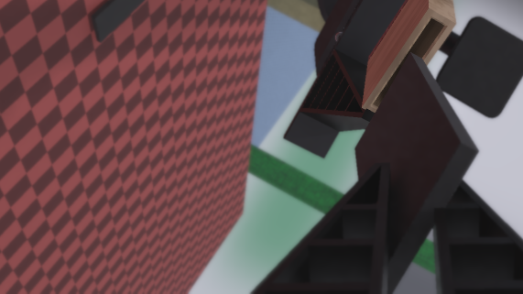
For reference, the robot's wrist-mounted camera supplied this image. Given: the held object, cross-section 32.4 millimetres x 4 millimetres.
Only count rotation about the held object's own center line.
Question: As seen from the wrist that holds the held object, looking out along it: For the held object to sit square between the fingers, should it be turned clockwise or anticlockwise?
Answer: anticlockwise
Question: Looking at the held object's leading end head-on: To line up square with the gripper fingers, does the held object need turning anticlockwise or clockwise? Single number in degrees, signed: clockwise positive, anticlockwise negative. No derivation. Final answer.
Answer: 31
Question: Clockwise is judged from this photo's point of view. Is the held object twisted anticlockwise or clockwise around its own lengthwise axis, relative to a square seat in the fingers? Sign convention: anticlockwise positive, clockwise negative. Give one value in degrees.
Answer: -31
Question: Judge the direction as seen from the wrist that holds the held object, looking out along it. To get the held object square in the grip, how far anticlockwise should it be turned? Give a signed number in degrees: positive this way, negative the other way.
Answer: 31
